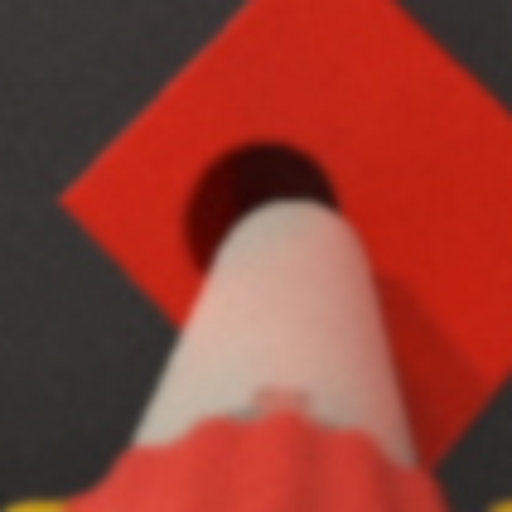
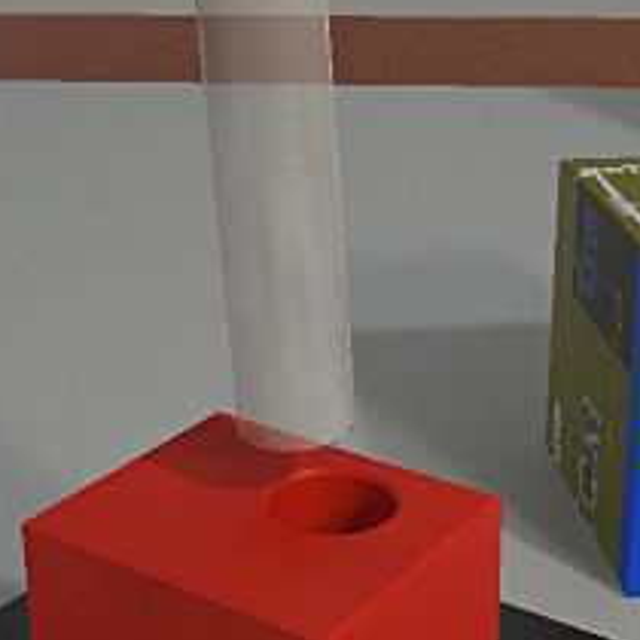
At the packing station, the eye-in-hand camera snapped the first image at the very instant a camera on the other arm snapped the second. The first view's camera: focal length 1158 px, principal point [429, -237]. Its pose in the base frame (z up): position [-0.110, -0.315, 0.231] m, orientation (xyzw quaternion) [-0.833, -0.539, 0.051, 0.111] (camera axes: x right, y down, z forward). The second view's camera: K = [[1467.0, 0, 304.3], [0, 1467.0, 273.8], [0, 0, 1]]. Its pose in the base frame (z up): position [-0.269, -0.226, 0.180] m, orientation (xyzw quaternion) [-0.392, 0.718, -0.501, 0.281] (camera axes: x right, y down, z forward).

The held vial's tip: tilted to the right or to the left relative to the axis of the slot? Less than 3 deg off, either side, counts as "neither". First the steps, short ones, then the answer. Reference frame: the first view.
Tip at [291, 282]
50 mm back along its center line: [279, 404]
If it were straight, that would be at [241, 404]
The difference has a component of 38.6 px to the right
At about 12.49 px/mm, that's 38.6 / 12.49 = 3.1 mm
Its back end leans asin(3.1 / 50) = 4° that way, so its tip points to the left
Answer: Left
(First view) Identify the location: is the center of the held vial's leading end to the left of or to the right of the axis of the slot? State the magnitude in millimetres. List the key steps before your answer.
Tip at [291, 282], slot at [263, 225]
Gap along the axis ≈ 10.4 mm
Pushed straight in, it lands at [297, 266]
Its miss has a component of 36.0 px to the right
Scale that way ≈ 7.64 px/mm
Offset = 36.0 / 7.64 = 4.7 mm
Answer: Right, 4.7 mm
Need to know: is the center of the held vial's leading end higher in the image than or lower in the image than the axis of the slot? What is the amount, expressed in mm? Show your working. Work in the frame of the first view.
Tip at [291, 282], slot at [263, 225]
Gap along the axis ≈ 10.4 mm
Pushed straight in, it lands at [297, 266]
Its miss has a component of 41.6 px toward the bottom of the picture
Scale that way ≈ 8.15 px/mm
Offset = 41.6 / 8.15 = 5.1 mm
Answer: Lower, 5.1 mm
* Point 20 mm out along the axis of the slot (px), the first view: [244, 251]
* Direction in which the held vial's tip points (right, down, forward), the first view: [-0.10, 0.24, 0.97]
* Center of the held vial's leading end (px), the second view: [296, 428]
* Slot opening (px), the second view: [331, 499]
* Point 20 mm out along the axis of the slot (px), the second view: [330, 384]
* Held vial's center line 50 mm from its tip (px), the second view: [271, 123]
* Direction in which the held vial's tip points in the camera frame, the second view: [0.07, 0.94, 0.35]
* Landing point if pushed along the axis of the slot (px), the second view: [297, 486]
